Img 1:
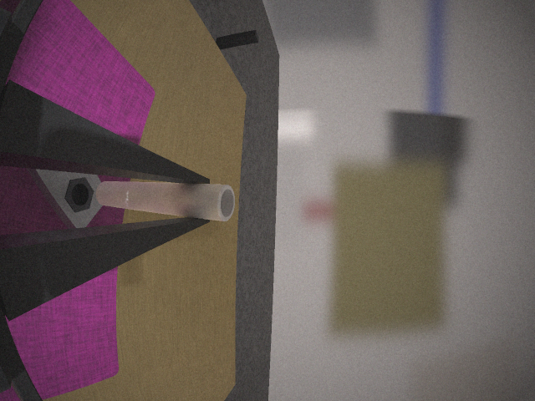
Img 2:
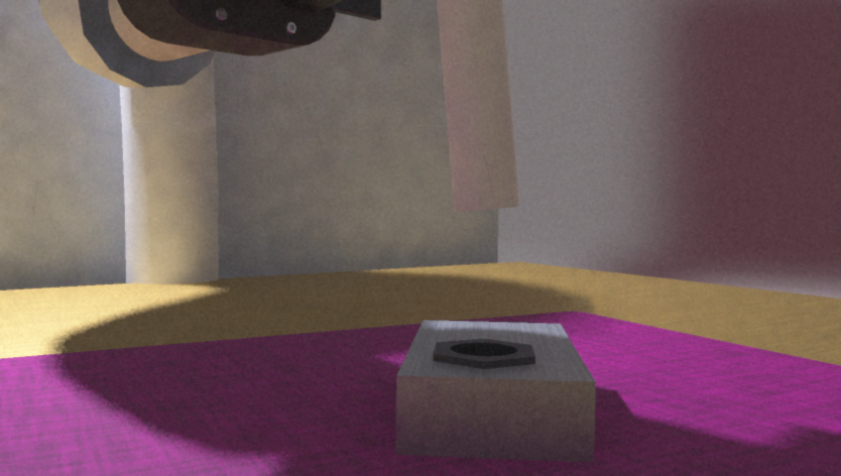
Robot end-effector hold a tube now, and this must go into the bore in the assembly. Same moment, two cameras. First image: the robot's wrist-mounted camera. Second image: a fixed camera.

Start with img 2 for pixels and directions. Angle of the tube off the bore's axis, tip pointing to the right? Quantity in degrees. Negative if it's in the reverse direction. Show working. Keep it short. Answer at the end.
Tip at (486, 209)
50 mm back along its center line: (473, 50)
If it were straight, that would be at (489, 49)
The difference has a component of 15.6 px to the left
At about 3.2 px/mm, that's 15.6 / 3.2 = 4.9 mm
Its tail end leans asin(4.9 / 50) = 6° that way, so its tip points to the right
=> +6

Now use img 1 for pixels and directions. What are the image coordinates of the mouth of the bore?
(80, 194)

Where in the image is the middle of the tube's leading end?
(105, 193)

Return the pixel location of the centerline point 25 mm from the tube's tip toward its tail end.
(121, 194)

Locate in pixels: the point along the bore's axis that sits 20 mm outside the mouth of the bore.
(90, 194)

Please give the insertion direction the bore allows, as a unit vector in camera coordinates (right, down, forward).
[-0.97, 0.00, 0.23]

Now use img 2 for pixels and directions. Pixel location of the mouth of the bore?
(483, 349)

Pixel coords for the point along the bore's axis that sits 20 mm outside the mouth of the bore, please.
(484, 287)

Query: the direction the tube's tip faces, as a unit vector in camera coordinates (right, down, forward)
[0.09, 1.00, 0.04]

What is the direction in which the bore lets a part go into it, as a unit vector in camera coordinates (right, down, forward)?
[-0.01, 1.00, 0.06]

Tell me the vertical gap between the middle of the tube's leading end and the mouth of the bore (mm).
44.8

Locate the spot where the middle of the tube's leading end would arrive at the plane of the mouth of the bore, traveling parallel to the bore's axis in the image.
(484, 348)

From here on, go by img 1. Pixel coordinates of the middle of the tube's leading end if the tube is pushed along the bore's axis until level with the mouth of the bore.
(80, 194)

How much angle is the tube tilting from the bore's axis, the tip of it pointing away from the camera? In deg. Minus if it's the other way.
+5

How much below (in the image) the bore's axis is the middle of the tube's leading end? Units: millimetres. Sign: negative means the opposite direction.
-0.4

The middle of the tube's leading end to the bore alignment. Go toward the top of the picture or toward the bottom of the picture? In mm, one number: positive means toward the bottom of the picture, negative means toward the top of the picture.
+0.4

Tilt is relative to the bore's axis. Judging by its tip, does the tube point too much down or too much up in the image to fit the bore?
up

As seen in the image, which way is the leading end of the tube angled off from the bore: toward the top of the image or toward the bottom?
top
